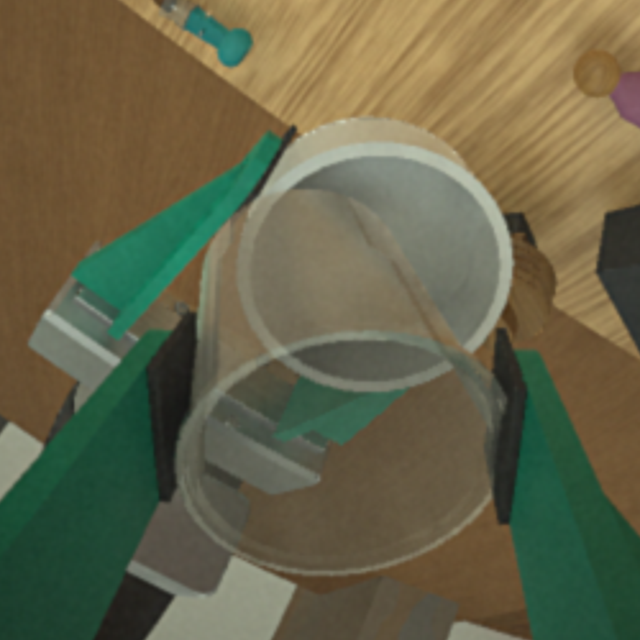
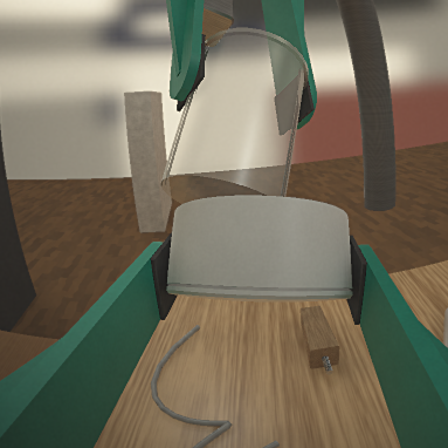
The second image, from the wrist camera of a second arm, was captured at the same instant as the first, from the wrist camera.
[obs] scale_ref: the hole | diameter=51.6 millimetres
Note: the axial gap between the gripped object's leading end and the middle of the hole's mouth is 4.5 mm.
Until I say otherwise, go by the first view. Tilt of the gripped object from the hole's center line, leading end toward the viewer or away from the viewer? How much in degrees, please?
Toward, 4.3°
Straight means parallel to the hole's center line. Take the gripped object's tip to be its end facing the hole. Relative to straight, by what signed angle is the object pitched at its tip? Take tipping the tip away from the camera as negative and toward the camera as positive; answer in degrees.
+4.3°
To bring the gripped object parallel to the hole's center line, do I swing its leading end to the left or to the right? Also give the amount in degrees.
Right, 6.6°
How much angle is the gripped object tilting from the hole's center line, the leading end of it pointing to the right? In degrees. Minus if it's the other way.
-6.6
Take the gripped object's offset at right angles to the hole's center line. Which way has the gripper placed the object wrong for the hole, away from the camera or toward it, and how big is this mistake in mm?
Toward the camera, 2 mm.
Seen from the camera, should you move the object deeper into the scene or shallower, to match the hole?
Deeper
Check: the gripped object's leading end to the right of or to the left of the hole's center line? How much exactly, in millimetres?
Left, 15 mm
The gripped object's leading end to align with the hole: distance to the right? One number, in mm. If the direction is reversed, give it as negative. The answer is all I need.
15
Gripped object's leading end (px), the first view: [303, 281]
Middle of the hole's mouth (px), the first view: [376, 276]
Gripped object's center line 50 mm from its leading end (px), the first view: [343, 445]
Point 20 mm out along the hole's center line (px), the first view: [385, 320]
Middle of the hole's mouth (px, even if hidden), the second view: [261, 222]
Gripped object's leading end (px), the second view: [221, 201]
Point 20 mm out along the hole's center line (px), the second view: [262, 168]
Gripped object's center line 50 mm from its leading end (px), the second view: [249, 80]
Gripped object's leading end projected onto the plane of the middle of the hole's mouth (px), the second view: [220, 215]
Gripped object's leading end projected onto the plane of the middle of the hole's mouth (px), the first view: [303, 272]
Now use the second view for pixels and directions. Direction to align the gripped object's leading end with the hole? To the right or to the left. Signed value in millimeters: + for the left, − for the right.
-13
